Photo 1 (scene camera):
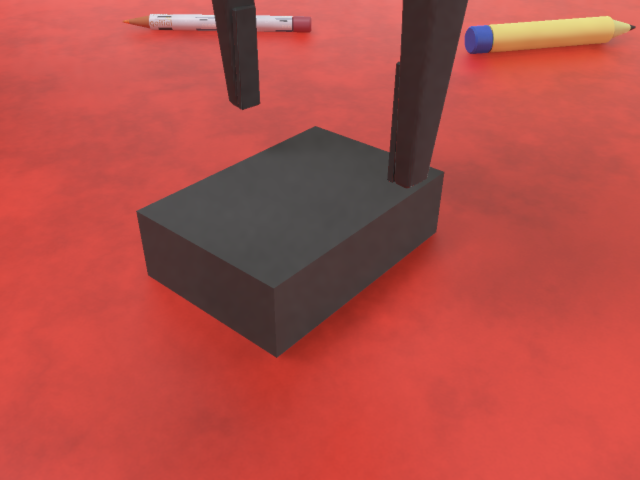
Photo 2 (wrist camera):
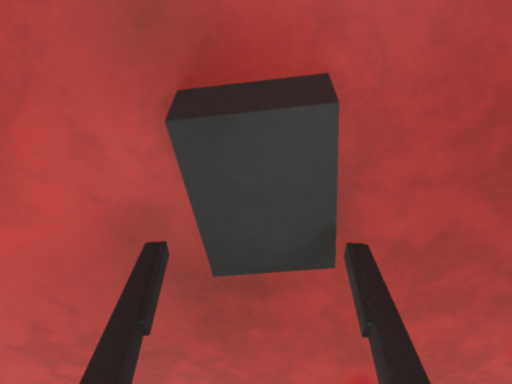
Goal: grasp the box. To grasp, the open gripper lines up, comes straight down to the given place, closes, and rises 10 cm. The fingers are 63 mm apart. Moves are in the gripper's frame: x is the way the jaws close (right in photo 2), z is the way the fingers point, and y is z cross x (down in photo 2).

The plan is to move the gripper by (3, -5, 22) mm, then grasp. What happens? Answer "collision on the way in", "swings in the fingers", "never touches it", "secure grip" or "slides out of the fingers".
secure grip

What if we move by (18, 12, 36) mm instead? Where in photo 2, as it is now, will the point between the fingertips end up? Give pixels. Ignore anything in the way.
(297, 206)
